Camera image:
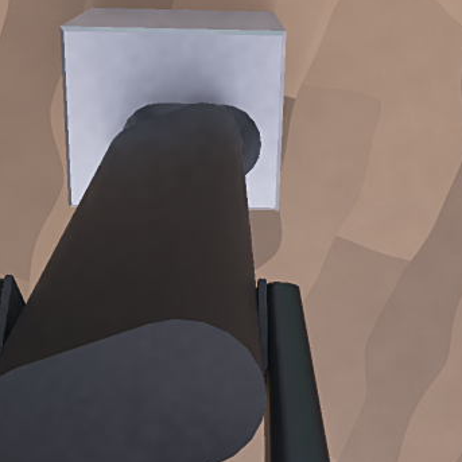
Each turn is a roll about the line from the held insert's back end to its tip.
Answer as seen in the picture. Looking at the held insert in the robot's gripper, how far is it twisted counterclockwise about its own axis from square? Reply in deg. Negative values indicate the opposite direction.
21
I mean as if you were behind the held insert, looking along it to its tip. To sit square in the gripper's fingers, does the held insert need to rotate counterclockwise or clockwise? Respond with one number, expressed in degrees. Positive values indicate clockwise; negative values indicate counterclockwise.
21
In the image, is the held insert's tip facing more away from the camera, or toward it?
Away
